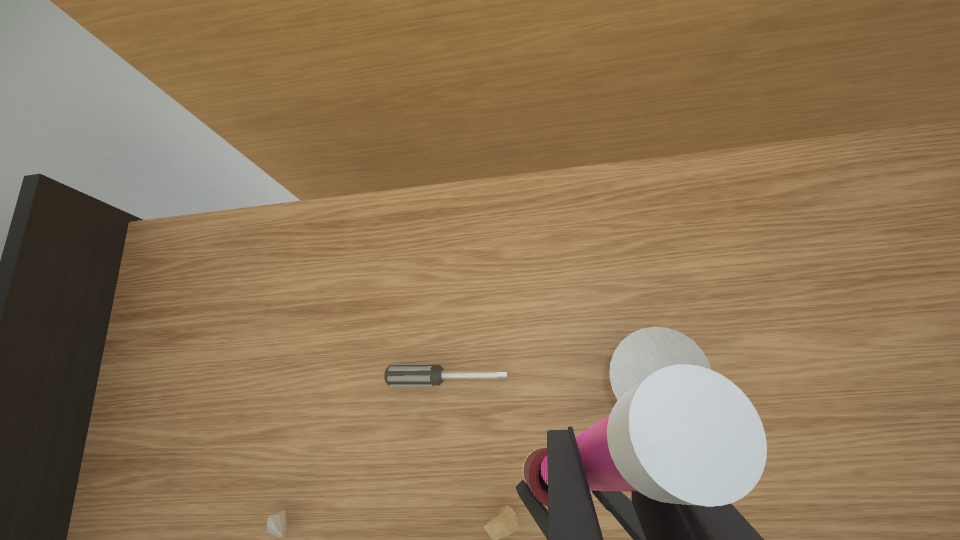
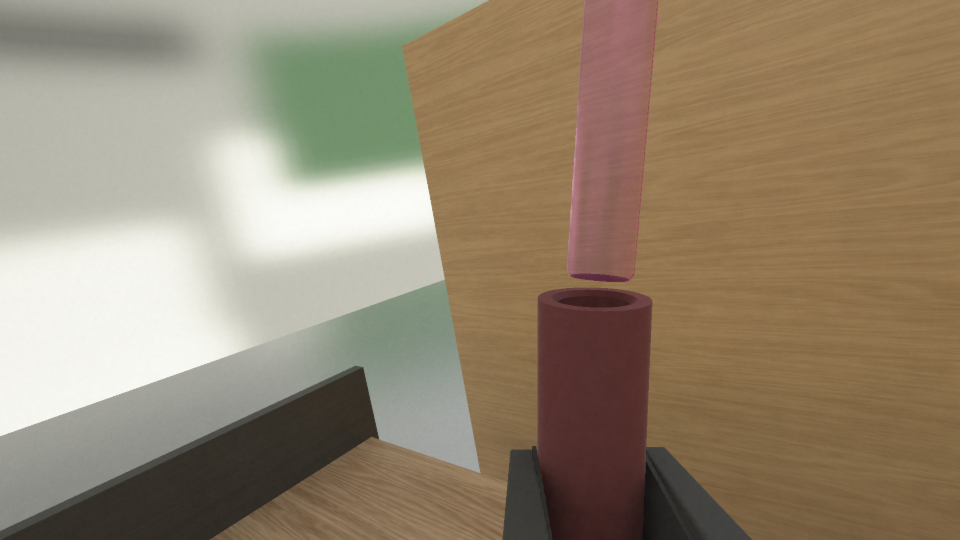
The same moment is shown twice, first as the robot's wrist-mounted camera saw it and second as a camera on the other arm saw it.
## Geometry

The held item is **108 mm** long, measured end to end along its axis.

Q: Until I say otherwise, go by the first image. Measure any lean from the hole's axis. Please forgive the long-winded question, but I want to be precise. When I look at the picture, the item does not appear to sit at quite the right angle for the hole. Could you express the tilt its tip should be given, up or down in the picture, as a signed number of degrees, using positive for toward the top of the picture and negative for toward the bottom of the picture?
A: +4°
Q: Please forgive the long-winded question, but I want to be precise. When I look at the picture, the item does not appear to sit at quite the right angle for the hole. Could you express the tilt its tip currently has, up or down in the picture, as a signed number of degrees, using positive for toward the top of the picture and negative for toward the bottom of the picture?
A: -4°
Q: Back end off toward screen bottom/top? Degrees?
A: Toward screen top, 4°
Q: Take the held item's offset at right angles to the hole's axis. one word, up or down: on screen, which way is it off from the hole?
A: up
